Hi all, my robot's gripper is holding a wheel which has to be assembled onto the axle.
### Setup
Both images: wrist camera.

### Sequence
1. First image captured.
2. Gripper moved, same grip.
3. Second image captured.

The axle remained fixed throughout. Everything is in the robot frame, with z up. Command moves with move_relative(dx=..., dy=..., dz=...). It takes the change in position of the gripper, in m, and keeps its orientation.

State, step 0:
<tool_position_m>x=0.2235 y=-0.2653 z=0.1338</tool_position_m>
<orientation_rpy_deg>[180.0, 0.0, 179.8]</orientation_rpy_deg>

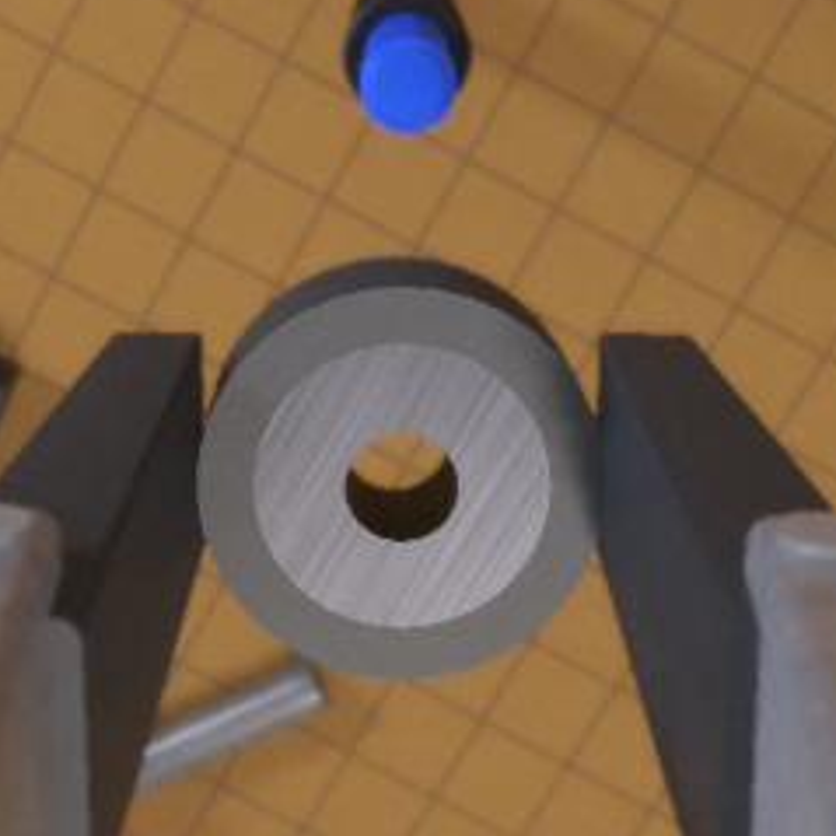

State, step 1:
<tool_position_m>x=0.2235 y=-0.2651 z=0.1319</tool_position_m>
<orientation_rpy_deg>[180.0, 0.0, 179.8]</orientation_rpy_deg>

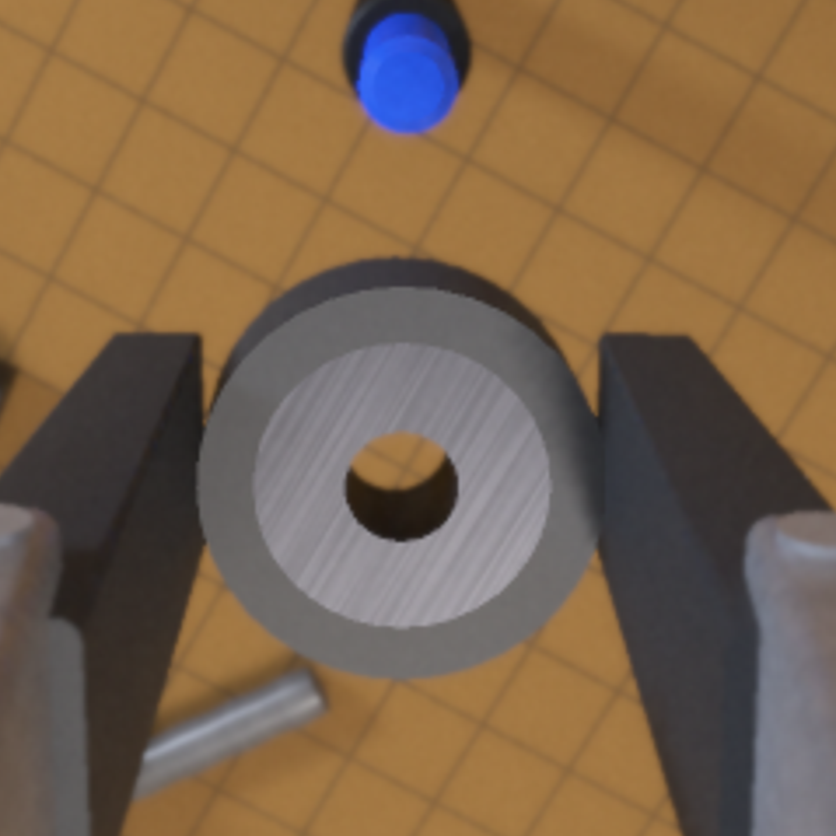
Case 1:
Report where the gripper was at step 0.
x=0.2235 y=-0.2653 z=0.1338
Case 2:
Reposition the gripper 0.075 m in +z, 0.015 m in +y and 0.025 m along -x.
move_relative(dx=-0.0250, dy=0.0150, dz=0.0750)
